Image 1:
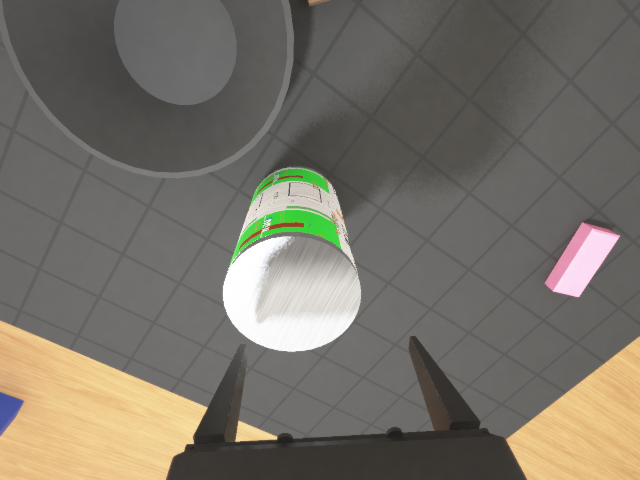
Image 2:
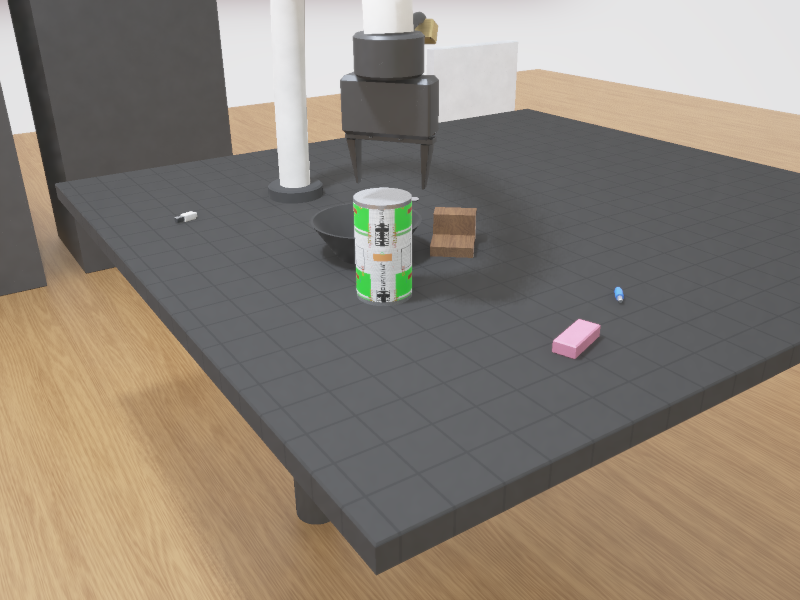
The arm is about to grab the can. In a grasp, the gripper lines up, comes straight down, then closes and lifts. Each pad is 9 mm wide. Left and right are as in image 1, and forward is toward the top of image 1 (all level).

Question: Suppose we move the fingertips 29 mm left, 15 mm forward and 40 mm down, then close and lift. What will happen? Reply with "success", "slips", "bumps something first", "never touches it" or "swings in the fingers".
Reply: bumps something first

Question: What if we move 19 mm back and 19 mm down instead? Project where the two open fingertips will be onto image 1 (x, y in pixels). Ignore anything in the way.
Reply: (254, 353) and (396, 346)

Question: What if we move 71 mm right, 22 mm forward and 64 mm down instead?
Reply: (379, 241) and (504, 237)

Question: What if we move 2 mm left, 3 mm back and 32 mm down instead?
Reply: (251, 313) and (390, 307)

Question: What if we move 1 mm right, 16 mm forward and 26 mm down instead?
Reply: (253, 289) and (401, 283)

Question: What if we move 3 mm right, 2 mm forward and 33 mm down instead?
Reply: (261, 303) and (399, 297)

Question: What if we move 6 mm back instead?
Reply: (247, 359) and (407, 352)

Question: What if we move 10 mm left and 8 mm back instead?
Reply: (226, 363) and (386, 356)
